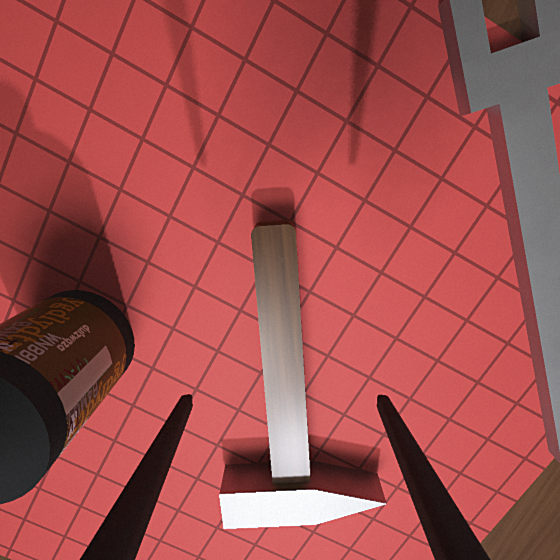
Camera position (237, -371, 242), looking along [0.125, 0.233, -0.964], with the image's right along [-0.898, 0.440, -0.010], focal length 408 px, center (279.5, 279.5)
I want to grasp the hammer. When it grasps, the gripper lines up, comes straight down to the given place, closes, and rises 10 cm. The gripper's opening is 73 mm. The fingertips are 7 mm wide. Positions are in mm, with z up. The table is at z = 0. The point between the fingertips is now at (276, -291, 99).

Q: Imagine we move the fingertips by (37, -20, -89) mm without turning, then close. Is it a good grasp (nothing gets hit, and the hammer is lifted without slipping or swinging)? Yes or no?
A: No

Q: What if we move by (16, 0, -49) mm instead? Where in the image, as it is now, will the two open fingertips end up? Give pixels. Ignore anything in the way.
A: (186, 361) and (327, 361)

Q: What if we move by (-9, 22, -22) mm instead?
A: (242, 405) and (402, 405)
